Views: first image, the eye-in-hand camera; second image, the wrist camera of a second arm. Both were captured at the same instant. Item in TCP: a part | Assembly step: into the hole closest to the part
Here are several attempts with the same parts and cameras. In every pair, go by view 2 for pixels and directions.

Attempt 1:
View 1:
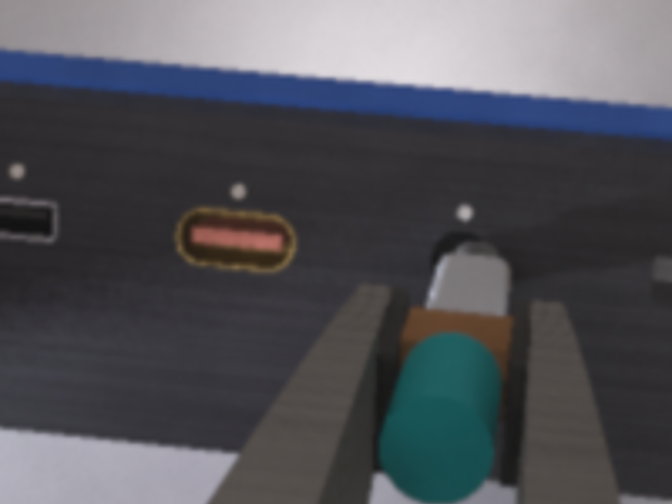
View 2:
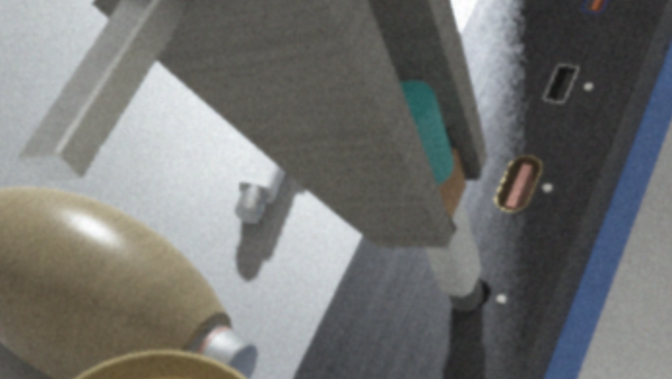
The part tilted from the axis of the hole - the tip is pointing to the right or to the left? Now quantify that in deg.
Right, 4°
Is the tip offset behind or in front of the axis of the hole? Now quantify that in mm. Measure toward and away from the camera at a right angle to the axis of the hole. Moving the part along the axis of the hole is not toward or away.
In front, 2 mm
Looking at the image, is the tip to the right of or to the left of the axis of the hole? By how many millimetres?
Left, 1 mm
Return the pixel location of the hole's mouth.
x=471, y=293
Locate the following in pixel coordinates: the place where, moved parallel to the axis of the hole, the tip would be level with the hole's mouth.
x=467, y=301
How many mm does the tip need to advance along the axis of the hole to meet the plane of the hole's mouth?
1 mm

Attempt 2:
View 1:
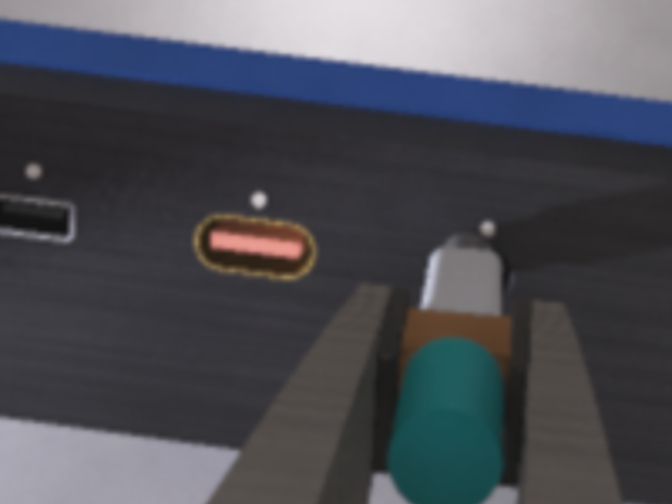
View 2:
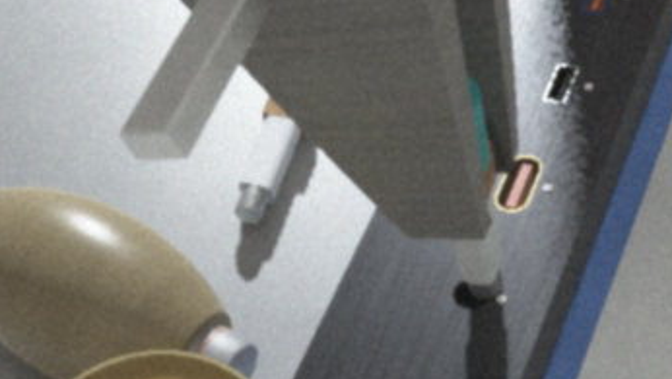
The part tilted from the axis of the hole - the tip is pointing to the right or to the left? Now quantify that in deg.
0°
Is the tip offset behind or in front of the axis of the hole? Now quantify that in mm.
Behind, 1 mm
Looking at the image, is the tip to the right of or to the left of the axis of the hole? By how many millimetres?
Right, 4 mm
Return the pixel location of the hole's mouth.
x=471, y=293
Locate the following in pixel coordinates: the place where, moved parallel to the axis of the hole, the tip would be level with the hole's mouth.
x=486, y=287
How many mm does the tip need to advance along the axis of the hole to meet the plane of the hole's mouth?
0 mm
